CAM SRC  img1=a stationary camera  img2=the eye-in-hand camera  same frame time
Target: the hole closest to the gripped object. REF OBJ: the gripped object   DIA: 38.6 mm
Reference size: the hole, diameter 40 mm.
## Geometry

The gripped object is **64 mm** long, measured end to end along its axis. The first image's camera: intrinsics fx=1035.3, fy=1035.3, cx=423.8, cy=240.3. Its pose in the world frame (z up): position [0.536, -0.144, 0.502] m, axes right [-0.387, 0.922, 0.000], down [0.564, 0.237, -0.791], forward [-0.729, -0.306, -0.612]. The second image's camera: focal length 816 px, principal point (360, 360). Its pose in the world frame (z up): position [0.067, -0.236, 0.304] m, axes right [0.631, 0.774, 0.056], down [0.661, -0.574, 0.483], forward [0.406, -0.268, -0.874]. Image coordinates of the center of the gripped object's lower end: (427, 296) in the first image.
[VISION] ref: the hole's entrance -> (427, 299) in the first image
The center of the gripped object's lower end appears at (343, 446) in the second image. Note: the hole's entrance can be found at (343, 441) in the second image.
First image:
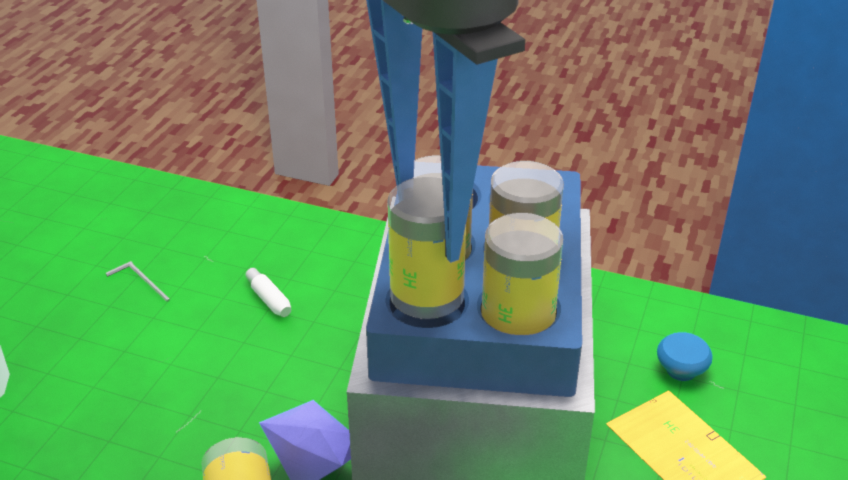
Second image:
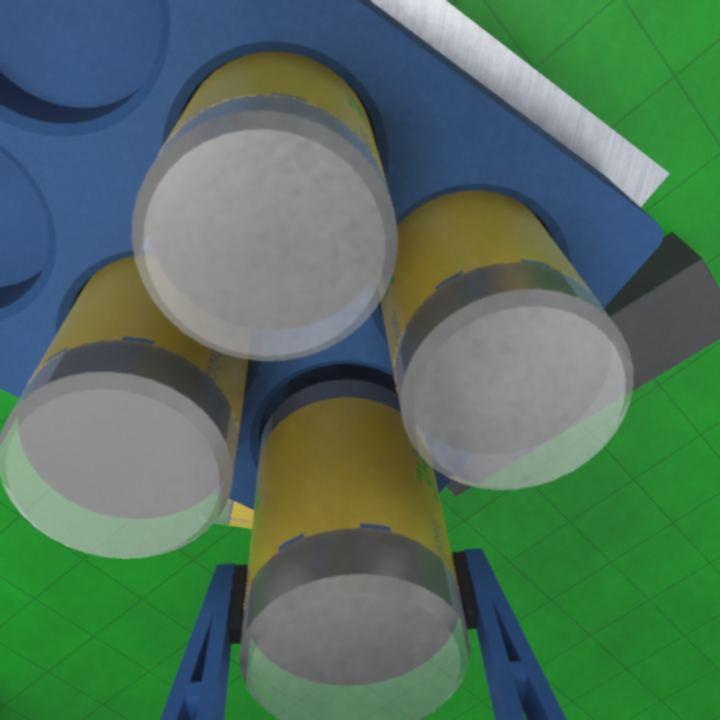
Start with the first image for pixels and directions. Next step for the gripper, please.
It's lined up and straight, so slide it straight in.
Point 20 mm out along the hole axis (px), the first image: (427, 270)
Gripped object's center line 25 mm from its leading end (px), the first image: (427, 259)
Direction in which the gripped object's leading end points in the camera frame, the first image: [0.00, 0.79, 0.61]
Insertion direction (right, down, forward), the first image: [0.00, 0.79, 0.61]
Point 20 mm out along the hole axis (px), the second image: (347, 495)
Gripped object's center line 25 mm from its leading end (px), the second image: (347, 516)
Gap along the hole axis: 1.9 mm
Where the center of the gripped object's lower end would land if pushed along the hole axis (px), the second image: (343, 441)
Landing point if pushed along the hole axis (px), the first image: (427, 299)
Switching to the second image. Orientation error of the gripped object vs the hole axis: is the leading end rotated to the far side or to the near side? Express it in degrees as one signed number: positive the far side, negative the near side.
0.0
